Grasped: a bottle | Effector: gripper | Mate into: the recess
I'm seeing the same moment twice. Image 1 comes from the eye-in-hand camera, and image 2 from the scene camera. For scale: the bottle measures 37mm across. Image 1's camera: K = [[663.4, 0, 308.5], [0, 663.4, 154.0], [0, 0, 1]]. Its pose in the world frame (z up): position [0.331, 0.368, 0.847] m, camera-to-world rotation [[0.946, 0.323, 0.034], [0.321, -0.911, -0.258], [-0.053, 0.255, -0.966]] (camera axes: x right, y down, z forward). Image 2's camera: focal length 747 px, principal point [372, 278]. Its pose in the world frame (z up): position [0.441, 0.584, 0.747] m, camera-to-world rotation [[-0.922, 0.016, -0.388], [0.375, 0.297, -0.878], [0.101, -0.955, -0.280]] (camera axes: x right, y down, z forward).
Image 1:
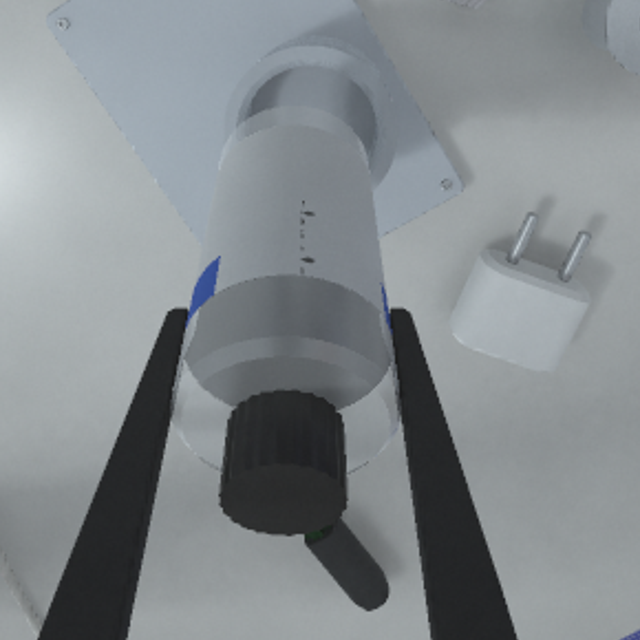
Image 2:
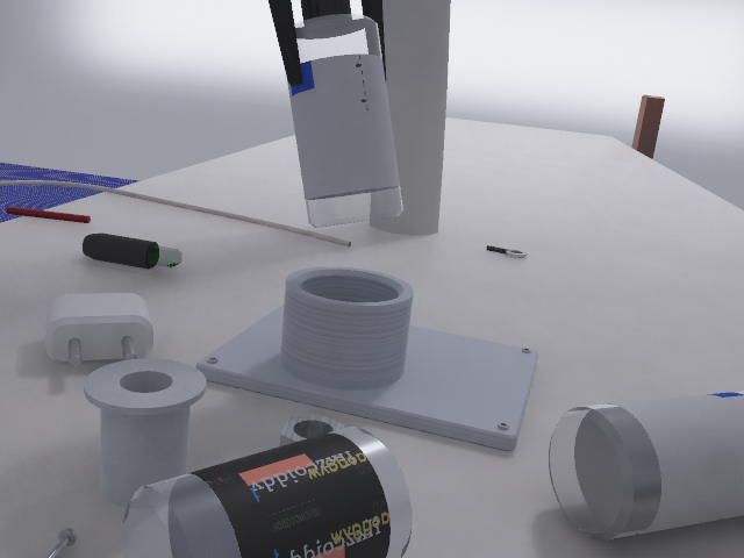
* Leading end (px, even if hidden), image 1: [294, 166]
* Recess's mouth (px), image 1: [310, 133]
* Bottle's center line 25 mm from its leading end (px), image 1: [292, 228]
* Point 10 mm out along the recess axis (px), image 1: [308, 142]
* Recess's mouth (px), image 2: [350, 284]
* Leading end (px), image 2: [356, 221]
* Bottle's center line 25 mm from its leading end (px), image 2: [347, 157]
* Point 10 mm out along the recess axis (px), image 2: [352, 260]
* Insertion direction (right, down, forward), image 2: [-0.10, 0.95, 0.28]
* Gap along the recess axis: 24 mm
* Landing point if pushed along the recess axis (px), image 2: [350, 282]
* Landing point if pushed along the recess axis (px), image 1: [300, 143]
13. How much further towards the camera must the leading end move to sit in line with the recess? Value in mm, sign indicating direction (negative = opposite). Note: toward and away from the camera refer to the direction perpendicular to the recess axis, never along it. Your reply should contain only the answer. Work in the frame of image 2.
4
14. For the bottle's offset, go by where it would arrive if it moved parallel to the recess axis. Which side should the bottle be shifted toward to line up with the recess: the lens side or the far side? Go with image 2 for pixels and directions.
the lens side
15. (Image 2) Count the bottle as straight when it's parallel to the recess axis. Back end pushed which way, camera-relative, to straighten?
Toward the camera.
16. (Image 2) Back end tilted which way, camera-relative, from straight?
Away from the camera.
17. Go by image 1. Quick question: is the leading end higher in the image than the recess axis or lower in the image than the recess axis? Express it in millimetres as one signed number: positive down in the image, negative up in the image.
3
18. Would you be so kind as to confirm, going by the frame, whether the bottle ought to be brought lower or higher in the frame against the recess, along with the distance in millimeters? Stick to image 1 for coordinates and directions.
Higher, 3 mm
